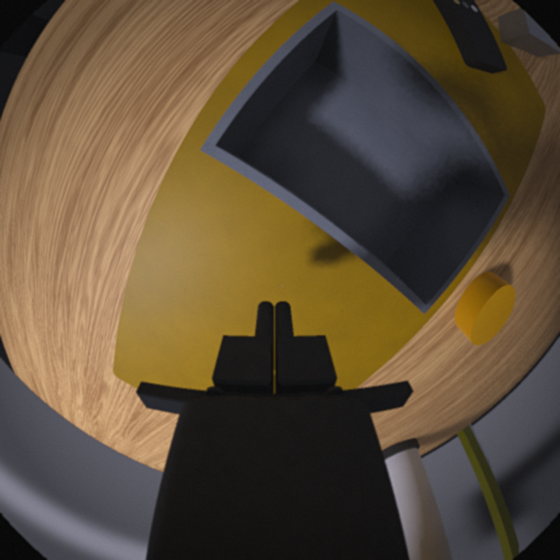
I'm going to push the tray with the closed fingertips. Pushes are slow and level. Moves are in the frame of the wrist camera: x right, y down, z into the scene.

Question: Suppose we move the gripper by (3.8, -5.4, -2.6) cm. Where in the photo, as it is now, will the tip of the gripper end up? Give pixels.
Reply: (359, 190)

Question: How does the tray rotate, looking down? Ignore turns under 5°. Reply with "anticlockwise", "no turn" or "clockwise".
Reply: no turn

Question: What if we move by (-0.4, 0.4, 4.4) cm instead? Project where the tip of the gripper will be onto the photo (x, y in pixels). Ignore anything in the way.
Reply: (269, 307)

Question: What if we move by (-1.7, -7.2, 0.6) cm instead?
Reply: (244, 181)

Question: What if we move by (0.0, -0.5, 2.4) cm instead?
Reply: (274, 297)

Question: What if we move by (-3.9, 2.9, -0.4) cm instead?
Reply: (201, 363)

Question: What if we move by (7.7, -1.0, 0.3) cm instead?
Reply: (406, 289)
